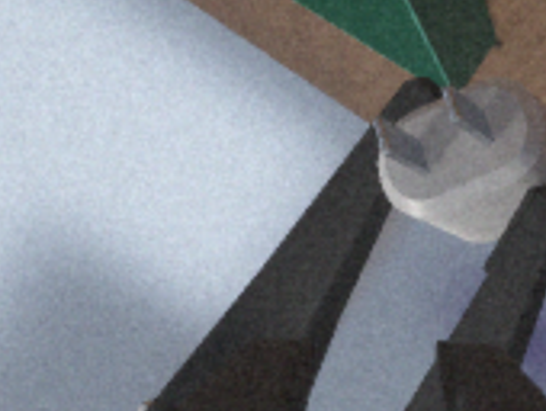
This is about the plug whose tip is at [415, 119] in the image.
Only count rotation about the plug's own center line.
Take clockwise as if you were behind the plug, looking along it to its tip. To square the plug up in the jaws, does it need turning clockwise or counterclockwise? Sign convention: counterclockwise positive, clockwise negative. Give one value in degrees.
-26.1
